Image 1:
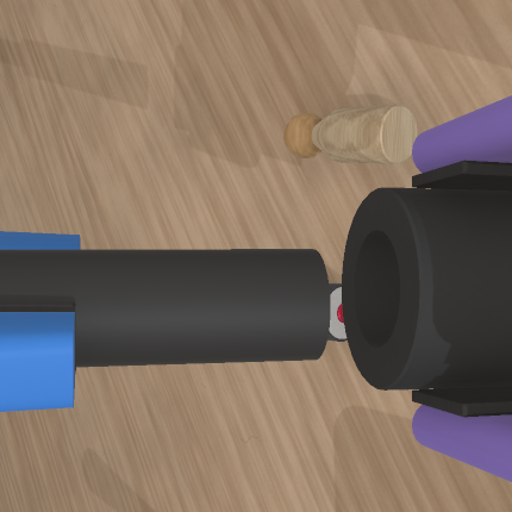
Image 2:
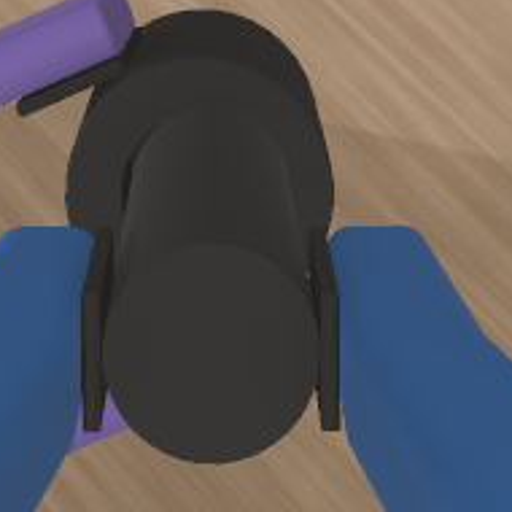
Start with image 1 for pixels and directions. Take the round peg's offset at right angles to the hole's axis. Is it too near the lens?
No

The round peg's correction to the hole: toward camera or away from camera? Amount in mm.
Toward camera, 2.7 mm.

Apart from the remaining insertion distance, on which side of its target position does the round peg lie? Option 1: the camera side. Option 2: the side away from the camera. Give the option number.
2

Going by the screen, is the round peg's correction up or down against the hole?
The correction is up on the screen.
